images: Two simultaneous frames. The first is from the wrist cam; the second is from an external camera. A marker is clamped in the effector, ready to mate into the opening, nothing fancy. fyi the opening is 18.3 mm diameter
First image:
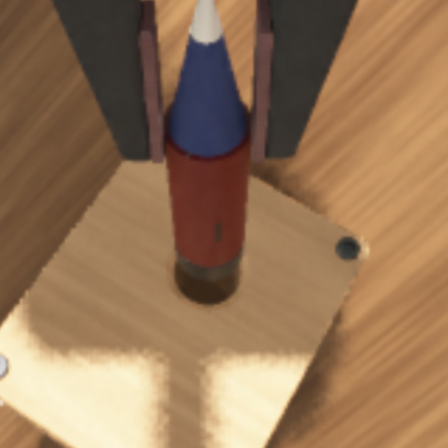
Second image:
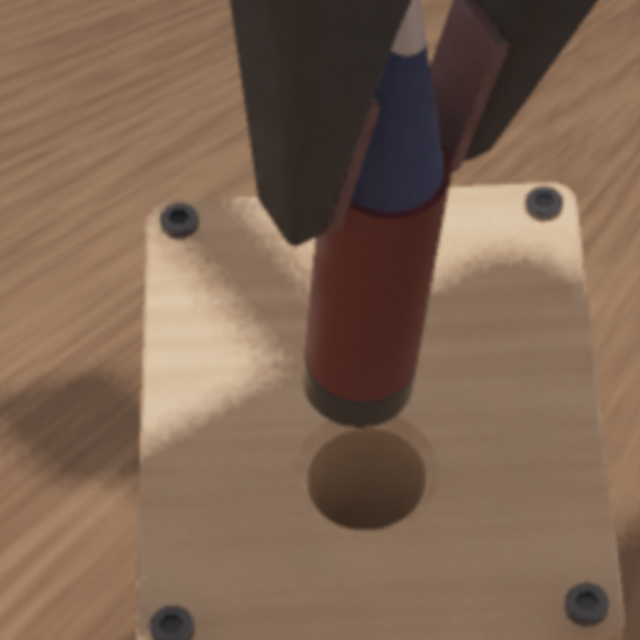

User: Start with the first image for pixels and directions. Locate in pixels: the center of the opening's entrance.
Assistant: (208, 269)
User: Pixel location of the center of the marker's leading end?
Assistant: (209, 250)
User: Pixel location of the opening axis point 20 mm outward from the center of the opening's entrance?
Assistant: (212, 243)
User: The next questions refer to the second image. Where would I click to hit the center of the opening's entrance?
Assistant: (366, 472)
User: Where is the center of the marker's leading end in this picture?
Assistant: (357, 382)
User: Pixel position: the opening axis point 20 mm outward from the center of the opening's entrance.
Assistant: (361, 400)
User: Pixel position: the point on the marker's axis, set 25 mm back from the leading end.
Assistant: (370, 287)
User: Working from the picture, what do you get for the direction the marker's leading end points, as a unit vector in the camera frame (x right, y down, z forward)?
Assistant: [-0.11, 0.53, 0.84]
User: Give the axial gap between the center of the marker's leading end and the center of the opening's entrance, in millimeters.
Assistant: 21
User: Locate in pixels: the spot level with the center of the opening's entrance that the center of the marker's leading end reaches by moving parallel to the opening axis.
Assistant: (362, 459)
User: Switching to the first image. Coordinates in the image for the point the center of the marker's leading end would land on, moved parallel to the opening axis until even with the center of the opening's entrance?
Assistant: (204, 277)
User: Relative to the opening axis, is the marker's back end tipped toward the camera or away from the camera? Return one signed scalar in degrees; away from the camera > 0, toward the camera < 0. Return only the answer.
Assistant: +5
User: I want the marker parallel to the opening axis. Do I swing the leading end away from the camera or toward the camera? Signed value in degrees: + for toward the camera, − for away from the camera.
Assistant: -5
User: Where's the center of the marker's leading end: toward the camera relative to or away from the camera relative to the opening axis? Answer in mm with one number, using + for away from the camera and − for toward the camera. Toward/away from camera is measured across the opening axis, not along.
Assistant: -2
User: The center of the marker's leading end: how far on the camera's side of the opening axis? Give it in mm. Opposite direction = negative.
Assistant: +2
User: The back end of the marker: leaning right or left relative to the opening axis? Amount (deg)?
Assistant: 5° left
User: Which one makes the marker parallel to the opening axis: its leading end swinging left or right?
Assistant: left
